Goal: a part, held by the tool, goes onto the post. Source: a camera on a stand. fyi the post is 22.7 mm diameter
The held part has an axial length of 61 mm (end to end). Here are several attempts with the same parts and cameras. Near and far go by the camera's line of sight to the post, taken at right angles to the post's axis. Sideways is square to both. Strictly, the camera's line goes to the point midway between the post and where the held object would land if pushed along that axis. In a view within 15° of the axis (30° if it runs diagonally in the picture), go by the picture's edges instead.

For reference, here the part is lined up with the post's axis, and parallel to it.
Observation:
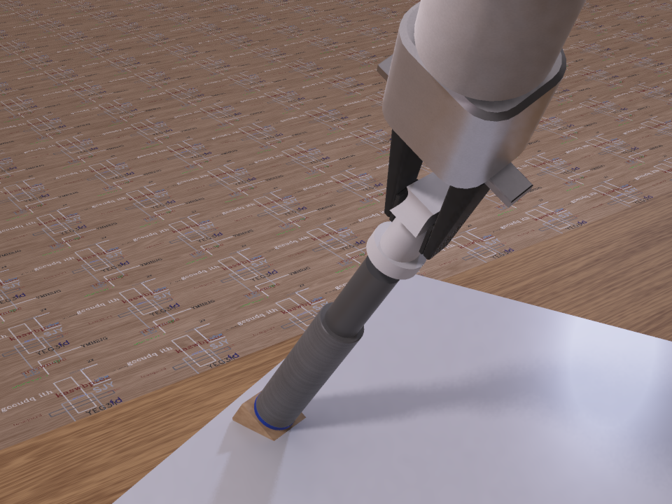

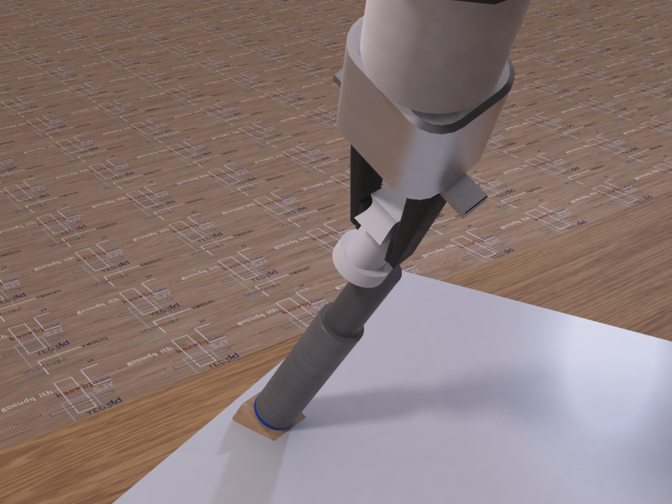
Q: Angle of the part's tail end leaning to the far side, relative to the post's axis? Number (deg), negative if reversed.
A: 1

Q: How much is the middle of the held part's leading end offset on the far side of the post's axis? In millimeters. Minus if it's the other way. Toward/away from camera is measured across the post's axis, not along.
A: -12.3

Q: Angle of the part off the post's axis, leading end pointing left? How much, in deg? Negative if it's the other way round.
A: 0

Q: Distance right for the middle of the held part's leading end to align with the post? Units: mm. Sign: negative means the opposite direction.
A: 12.3

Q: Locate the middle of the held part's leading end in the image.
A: (358, 263)

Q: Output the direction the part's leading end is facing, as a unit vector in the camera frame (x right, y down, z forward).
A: [-0.42, 0.60, 0.68]

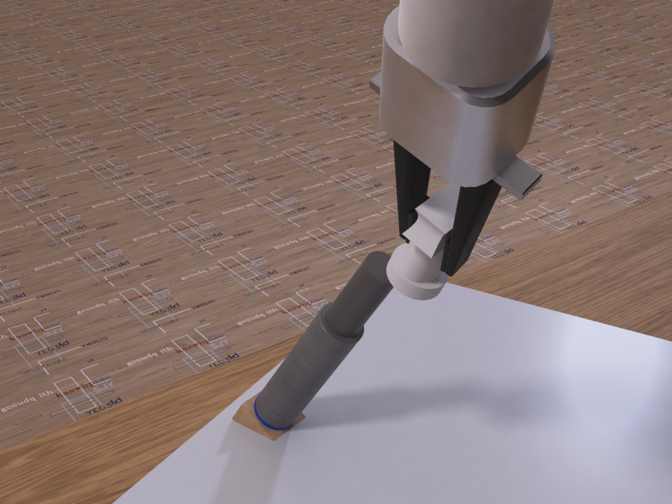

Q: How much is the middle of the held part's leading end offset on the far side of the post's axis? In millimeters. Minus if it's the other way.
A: -5.0

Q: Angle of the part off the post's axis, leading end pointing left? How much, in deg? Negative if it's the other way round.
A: -7

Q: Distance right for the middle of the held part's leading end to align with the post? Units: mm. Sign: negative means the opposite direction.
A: -16.6

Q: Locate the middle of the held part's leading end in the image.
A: (414, 276)

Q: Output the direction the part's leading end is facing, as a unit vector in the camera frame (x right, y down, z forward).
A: [-0.29, 0.64, 0.71]
